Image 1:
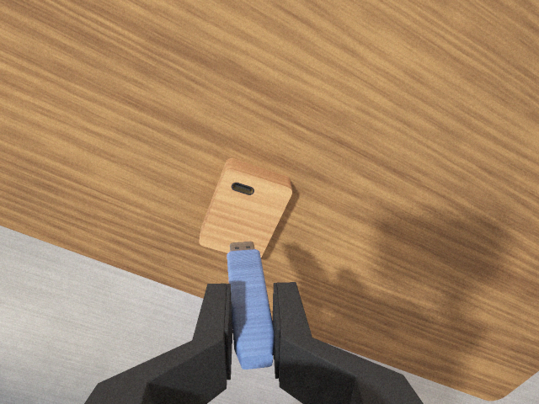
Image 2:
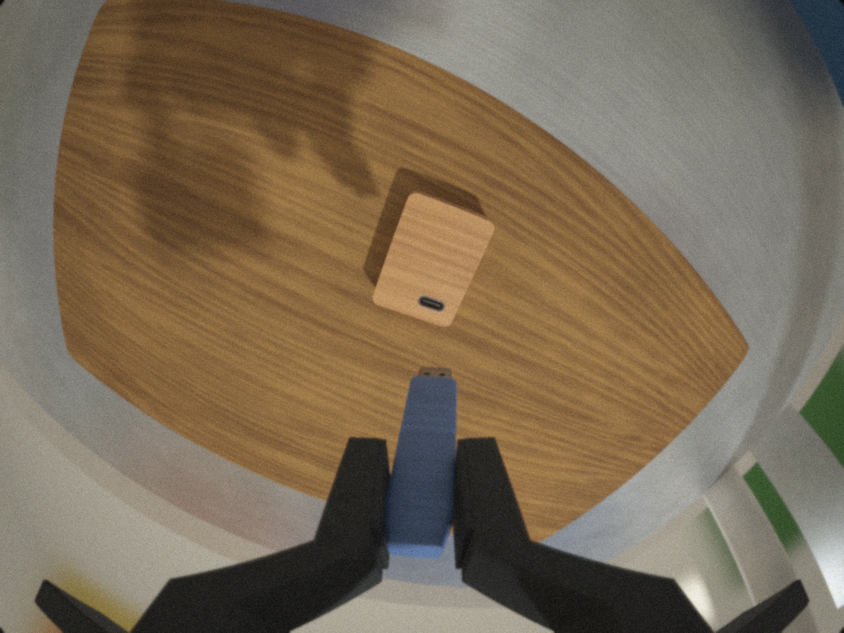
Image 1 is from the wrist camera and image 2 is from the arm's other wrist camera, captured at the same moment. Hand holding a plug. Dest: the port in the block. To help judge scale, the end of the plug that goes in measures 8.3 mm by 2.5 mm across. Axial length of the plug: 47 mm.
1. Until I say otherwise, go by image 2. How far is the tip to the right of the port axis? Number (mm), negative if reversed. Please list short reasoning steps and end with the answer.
Tip at (435,370), port at (431,303)
Gap along the axis ≈ 38.4 mm
Pushed straight in, it lands at (431,304)
Its miss has a component of 0.2 px left
Scale that way ≈ 2.84 px/mm
Offset = 0.2 / 2.84 = 0.1 mm
Answer: -0.1
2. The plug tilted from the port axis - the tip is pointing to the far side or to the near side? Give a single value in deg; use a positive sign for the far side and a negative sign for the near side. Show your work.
If it were straight, the plug would be seen about 37° from end-on
It's seen about 35° from end-on
Its tail end leans 37 - 35 = 2° to the near side, so its tip points to the far side
Answer: 2
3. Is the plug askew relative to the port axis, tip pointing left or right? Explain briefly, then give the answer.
Tip at (435,370)
30 mm back along its center line: (424,466)
If it were straight, that would be at (440,469)
The difference has a component of 15.4 px left
At about 5.6 px/mm, that's 15.4 / 5.6 = 2.8 mm
Its tail end leans asin(2.8 / 30) = 5° that way, so its tip points right
Answer: Right
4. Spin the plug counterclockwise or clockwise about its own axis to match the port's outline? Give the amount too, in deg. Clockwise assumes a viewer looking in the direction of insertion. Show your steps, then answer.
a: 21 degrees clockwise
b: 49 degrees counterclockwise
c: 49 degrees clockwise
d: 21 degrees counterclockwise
Across its tip, its midline runs from (419,369) to (451,371)
Matched to the port, that would run from (420,365) to (450,376)
So it's rolled about 21° counterclockwise
Answer: a
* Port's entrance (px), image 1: (242,188)
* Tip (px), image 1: (241,244)
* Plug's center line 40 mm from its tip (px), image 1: (254,339)
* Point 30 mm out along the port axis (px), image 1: (241,230)
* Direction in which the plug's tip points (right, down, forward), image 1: [-0.14, -0.55, 0.83]
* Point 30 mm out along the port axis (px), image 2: (434,351)
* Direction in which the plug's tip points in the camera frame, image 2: [0.09, -0.43, 0.90]
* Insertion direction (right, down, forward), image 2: [0.00, -0.47, 0.89]
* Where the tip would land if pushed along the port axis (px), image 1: (243,188)
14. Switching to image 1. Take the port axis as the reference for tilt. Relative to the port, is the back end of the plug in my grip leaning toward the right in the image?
Yes
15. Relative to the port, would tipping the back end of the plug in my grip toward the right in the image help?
No
